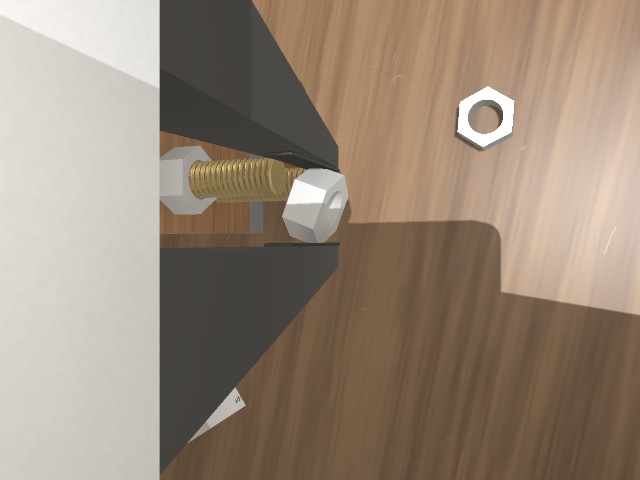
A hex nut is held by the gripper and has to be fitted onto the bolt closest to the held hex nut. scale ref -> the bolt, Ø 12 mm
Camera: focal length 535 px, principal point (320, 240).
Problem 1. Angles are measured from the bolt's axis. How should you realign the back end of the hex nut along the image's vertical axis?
Tilt it up

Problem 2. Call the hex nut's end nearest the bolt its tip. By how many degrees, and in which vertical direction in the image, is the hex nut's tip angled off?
21° up

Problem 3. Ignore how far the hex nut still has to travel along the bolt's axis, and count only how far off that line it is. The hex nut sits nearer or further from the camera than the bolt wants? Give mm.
Nearer, 3 mm.

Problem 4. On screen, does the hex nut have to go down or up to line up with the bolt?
Up
